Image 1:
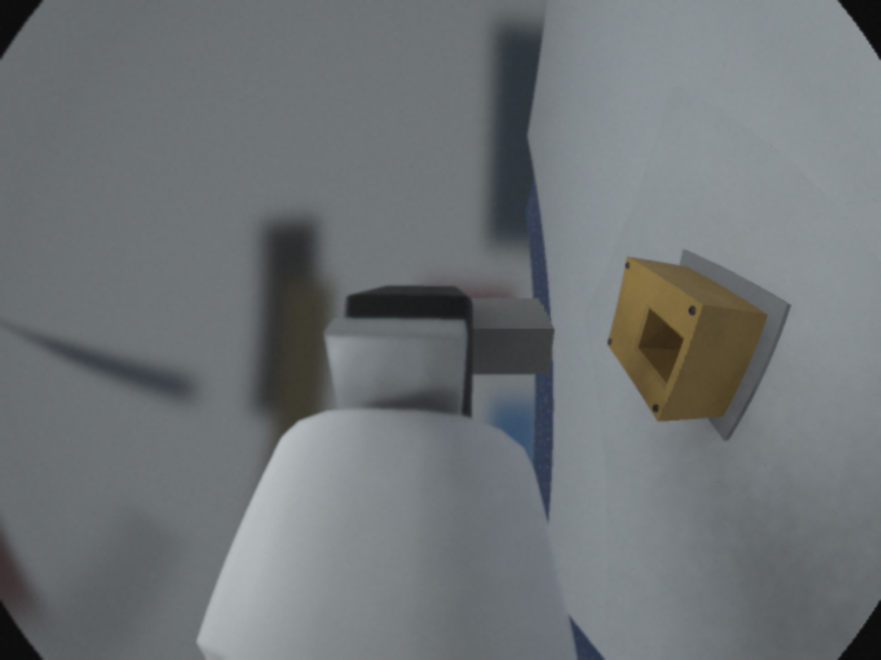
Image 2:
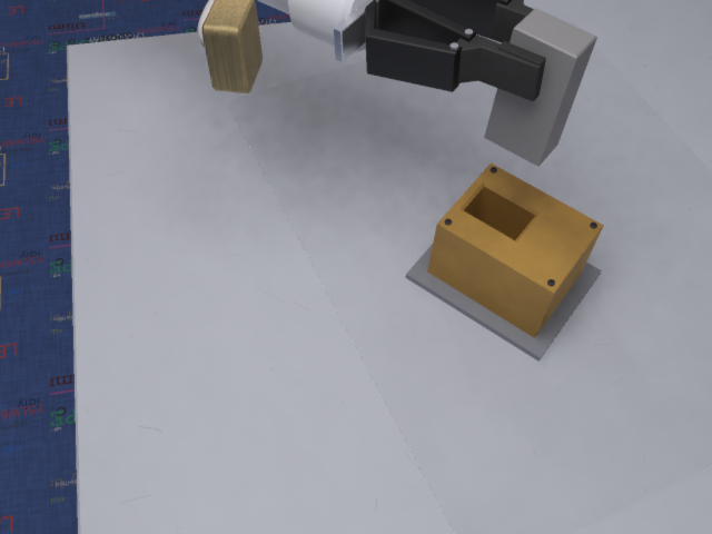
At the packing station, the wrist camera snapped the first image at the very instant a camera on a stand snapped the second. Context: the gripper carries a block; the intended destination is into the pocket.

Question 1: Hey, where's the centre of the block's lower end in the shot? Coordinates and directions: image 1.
[544, 333]
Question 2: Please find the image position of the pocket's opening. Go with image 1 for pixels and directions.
[656, 343]
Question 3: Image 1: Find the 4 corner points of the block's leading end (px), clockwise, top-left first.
[539, 300], [554, 329], [549, 371], [536, 336]
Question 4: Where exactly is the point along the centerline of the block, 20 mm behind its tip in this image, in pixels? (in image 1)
[507, 333]
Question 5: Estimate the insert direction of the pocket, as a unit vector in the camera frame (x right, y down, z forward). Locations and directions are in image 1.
[1.00, 0.06, -0.07]
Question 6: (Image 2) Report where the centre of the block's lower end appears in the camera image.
[520, 142]
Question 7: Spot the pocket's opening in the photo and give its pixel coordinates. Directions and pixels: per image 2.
[500, 211]
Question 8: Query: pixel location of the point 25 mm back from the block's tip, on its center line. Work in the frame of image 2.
[530, 112]
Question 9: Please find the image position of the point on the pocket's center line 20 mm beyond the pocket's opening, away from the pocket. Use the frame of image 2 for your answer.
[505, 192]
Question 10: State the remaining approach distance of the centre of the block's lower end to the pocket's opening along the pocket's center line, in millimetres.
71.2 mm
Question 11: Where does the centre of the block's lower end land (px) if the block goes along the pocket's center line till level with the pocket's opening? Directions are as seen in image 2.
[499, 213]
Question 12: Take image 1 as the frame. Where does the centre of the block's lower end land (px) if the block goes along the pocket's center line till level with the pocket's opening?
[656, 340]
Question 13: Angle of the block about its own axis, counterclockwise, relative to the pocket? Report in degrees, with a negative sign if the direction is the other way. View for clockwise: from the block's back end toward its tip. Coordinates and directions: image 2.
0
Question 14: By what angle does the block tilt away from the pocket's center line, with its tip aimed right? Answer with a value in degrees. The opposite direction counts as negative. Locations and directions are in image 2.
-1
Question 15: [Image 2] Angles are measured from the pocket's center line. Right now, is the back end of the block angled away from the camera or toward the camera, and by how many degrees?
Away from the camera, 4 degrees
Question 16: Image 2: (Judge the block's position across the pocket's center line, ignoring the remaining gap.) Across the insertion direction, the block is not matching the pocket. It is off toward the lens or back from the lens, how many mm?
Toward the lens, 2.1 mm.
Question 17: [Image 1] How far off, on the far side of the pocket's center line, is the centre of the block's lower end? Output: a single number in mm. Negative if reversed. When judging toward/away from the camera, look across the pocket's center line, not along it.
-0.3
